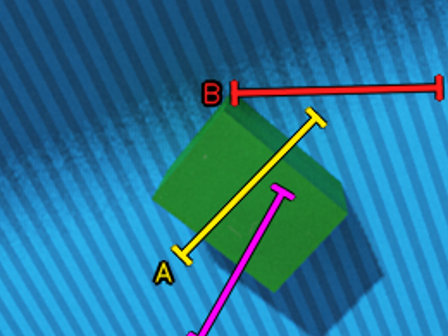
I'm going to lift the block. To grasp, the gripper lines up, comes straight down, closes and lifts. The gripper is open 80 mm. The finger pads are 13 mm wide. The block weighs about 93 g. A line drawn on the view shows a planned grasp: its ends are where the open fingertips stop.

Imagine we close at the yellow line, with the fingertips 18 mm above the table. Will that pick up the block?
Yes
